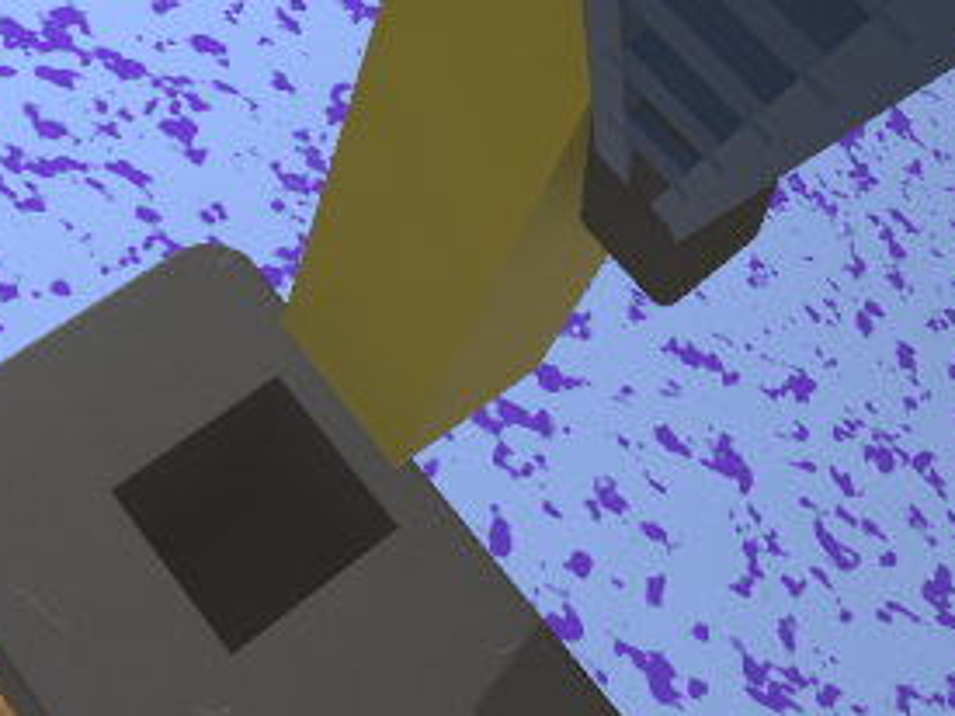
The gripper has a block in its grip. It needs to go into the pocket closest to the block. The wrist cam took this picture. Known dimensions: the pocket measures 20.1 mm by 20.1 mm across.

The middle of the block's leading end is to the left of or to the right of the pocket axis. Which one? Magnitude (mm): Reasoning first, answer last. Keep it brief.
Tip at x=409, y=349, pocket at x=255, y=509
Gap along the axis ≈ 13.5 mm
Pushed straight in, it lands at x=396, y=401
Its miss has a component of 119.9 px to the right
Scale that way ≈ 9.97 px/mm
Offset = 119.9 / 9.97 = 12.0 mm
Final answer: 12.0 mm right

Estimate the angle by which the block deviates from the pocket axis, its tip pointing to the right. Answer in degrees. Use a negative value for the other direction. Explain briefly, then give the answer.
Tip at x=409, y=349
50 mm back along its center line: x=543, y=62
If it were straight, that would be at x=479, y=71
The difference has a component of 62.6 px to the right
At about 13.91 px/mm, that's 62.6 / 13.91 = 4.5 mm
Its back end leans asin(4.5 / 50) = 5° that way, so its tip points to the left
Final answer: -5

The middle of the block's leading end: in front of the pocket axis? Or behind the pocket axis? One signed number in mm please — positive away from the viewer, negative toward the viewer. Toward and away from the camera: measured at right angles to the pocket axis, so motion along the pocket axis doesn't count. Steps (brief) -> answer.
Tip at x=409, y=349, pocket at x=255, y=509
Gap along the axis ≈ 13.5 mm
Pushed straight in, it lands at x=396, y=401
Its miss has a component of 128.5 px away from the viewer
Scale that way ≈ 9.56 px/mm
Offset = 128.5 / 9.56 = 13.4 mm
Final answer: +13.4

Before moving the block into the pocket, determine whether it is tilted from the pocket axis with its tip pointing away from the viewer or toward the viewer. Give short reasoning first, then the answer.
Tip at x=409, y=349
50 mm back along its center line: x=543, y=62
If it were straight, that would be at x=479, y=71
The difference has a component of 22.4 px away from the viewer
At about 11.64 px/mm, that's 22.4 / 11.64 = 1.9 mm
Its back end leans asin(1.9 / 50) = 2° that way, so its tip points toward the viewer
Final answer: Toward
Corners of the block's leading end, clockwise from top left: x=291, y=328, x=421, y=245, x=524, y=369, x=396, y=461
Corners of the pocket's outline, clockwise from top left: x=109, y=490, x=277, y=374, x=399, y=527, x=231, y=655
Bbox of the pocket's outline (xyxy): [109, 374, 399, 655]
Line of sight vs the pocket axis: 18°
